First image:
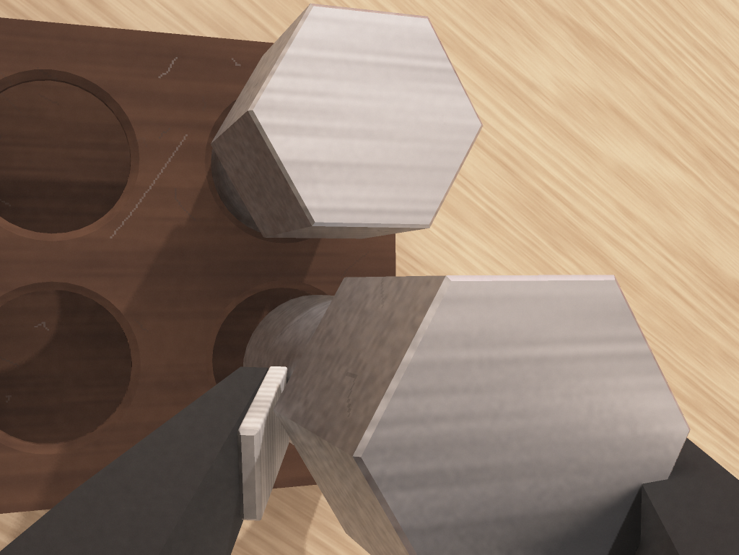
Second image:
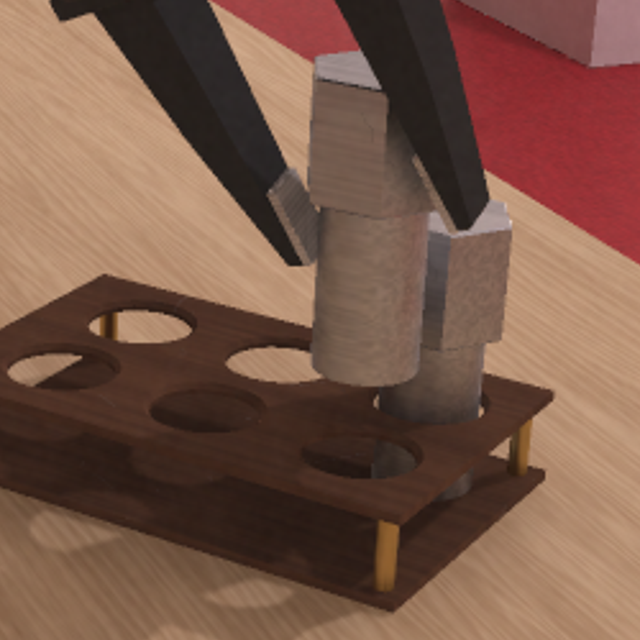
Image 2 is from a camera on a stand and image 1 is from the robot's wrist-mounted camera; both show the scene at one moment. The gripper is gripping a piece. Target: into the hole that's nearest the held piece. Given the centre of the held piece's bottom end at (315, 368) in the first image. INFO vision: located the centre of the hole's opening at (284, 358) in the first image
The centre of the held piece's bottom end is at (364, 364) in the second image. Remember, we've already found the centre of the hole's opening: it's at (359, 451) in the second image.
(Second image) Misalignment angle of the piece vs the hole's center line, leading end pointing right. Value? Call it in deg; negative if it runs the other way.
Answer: 0
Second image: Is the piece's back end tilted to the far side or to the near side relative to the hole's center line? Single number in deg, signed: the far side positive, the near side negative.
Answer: 0
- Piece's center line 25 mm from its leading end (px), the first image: (366, 385)
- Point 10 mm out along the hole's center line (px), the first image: (298, 363)
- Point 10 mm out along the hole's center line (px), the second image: (362, 412)
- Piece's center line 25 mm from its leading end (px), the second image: (371, 263)
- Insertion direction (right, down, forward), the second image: [-0.03, 0.93, 0.37]
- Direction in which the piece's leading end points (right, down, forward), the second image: [-0.02, 0.93, 0.37]
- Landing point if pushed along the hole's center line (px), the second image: (358, 450)
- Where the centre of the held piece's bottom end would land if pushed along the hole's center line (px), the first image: (282, 358)
